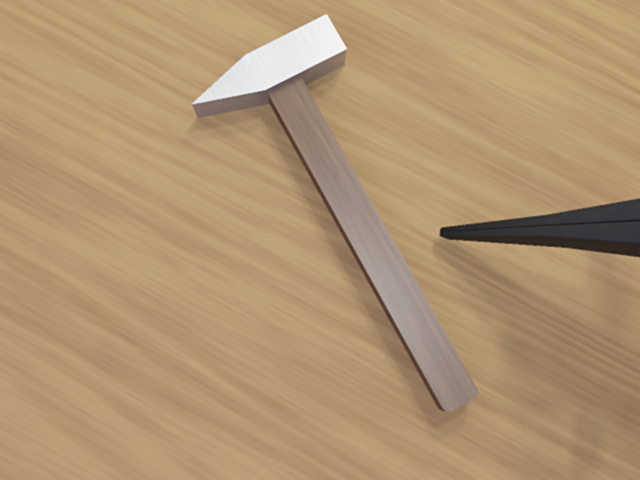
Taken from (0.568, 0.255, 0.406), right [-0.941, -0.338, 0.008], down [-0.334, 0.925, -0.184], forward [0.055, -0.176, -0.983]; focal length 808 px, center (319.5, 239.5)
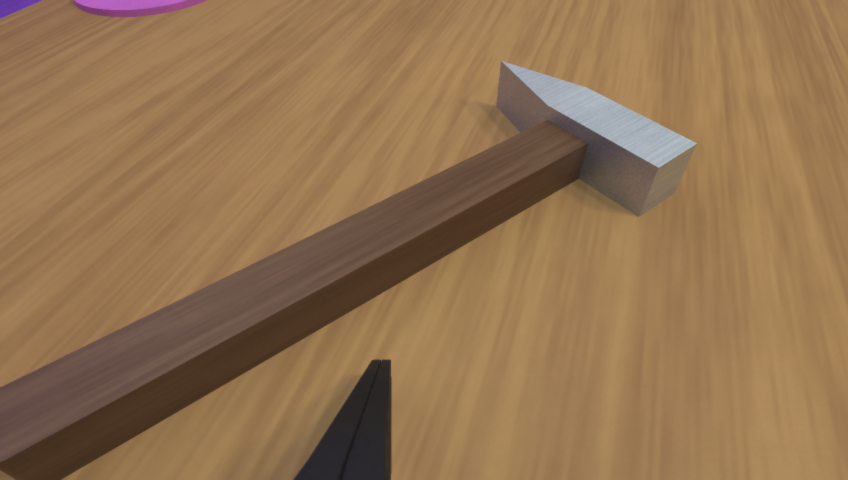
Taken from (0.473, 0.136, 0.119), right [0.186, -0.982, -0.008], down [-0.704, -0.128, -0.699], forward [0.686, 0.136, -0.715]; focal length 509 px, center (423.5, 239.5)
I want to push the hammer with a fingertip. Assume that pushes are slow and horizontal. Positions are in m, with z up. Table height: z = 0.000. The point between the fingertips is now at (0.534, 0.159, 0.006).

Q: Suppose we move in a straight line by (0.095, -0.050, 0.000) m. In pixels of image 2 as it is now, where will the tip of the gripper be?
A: (580, 163)

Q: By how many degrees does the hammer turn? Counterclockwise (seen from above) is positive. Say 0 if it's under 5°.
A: 0
